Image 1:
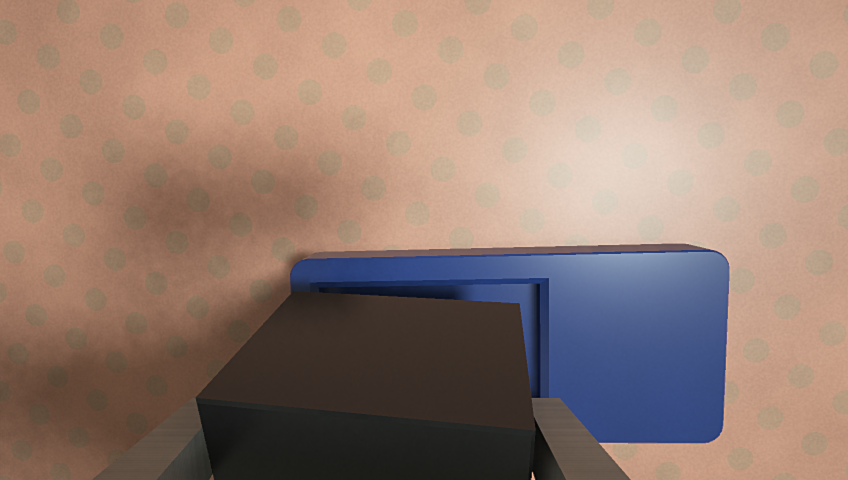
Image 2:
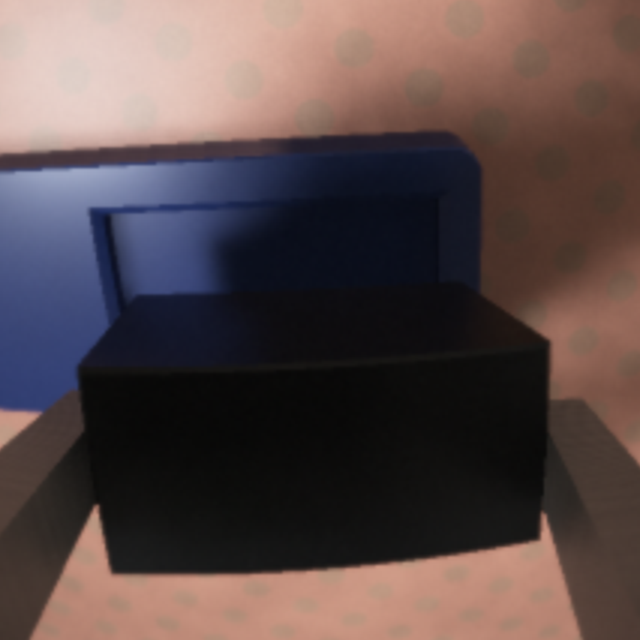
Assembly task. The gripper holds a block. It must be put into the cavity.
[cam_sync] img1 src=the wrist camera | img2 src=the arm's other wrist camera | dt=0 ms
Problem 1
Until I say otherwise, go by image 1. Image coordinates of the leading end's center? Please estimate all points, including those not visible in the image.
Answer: (404, 346)
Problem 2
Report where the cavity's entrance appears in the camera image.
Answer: (429, 349)
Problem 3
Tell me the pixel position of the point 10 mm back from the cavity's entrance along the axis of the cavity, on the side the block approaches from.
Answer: (427, 362)
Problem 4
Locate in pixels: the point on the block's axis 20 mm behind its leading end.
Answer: (387, 399)
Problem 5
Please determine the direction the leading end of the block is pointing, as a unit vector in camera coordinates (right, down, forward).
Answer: [0.16, -0.33, 0.93]
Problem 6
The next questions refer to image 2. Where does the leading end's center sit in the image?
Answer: (303, 368)
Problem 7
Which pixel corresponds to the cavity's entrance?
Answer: (273, 301)
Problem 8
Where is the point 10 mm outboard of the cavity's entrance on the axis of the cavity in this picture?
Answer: (270, 326)
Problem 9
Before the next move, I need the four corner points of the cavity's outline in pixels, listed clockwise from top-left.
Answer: (99, 217), (440, 201), (440, 372), (130, 383)
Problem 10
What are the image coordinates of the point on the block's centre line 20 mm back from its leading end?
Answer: (311, 410)
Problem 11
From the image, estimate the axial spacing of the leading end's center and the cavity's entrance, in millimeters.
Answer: 15
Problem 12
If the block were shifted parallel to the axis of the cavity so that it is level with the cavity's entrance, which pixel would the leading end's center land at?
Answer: (305, 328)
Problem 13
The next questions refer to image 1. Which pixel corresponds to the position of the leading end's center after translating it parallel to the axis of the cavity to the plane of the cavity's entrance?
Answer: (408, 328)
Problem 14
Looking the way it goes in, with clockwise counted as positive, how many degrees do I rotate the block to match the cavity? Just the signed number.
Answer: -2.0
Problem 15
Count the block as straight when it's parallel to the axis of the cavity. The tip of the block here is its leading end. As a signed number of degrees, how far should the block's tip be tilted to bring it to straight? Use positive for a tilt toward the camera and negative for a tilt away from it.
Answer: -14.1°
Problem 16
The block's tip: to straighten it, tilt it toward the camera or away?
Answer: Away, by 14.1°.
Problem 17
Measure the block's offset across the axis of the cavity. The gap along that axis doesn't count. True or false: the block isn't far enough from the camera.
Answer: True
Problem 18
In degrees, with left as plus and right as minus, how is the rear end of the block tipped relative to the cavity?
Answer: +3.2°
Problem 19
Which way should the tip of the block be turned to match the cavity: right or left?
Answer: Left
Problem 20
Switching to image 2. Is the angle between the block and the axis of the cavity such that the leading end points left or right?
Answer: Left
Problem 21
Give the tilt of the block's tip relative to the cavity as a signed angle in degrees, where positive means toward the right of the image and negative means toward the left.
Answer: -3.5°
